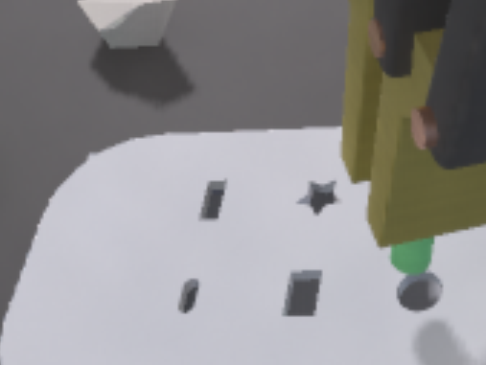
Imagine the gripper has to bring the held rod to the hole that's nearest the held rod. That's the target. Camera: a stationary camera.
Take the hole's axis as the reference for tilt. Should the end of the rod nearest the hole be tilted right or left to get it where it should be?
right
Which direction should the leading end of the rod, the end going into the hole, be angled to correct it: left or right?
right
